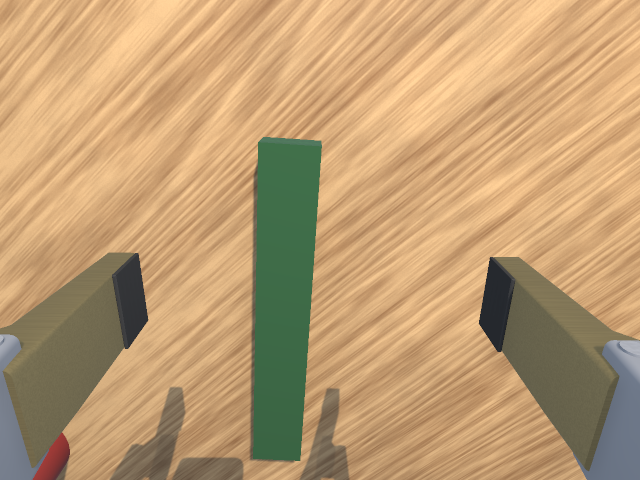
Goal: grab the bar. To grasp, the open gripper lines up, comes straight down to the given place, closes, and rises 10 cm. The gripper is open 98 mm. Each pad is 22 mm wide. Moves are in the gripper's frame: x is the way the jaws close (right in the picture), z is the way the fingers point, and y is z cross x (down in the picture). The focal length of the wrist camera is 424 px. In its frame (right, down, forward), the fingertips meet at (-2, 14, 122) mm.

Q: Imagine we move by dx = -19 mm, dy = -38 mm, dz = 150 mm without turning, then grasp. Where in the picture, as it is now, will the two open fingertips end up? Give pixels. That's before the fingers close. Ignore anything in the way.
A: (200, 112) and (367, 114)

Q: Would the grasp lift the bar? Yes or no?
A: No

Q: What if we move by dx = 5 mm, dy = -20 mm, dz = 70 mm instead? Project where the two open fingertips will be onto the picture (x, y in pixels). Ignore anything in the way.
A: (212, 170) and (440, 173)

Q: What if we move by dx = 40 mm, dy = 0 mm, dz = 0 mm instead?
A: (282, 289) and (620, 292)

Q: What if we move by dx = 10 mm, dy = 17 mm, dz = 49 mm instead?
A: (219, 269) and (458, 272)

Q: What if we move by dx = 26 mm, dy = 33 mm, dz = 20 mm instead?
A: (249, 344) and (520, 347)

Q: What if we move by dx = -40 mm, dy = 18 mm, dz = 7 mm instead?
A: (30, 327) and (341, 330)

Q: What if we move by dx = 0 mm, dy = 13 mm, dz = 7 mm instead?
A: (157, 315) and (469, 318)

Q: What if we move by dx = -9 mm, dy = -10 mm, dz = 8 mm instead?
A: (118, 243) and (447, 247)
